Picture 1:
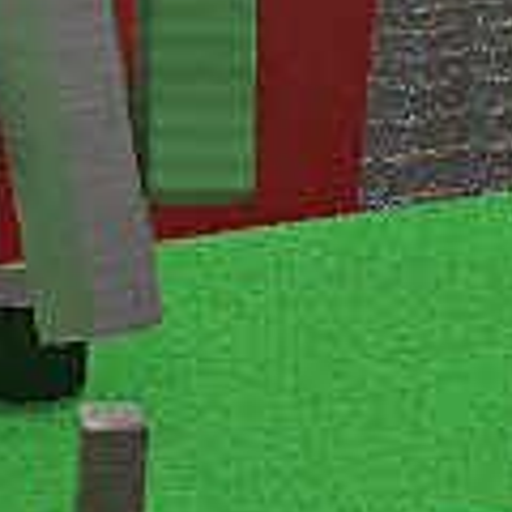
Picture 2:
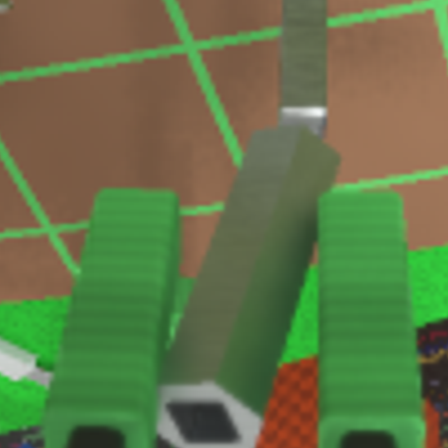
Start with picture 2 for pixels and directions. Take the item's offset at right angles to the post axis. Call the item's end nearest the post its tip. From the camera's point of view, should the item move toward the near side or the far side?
Toward the far side.
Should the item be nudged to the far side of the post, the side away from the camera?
Yes
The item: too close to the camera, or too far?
Too close
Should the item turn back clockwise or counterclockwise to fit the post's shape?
clockwise
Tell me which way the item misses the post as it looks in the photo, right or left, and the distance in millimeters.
Left, 1.2 millimeters
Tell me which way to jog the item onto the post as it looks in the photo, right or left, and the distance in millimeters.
Right, 1.2 millimeters
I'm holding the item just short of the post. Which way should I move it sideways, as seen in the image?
Right.
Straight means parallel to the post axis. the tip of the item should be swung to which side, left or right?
left
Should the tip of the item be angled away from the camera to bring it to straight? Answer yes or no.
no
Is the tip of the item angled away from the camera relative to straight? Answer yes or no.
yes
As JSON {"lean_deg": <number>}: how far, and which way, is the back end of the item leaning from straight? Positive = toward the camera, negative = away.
{"lean_deg": 10}
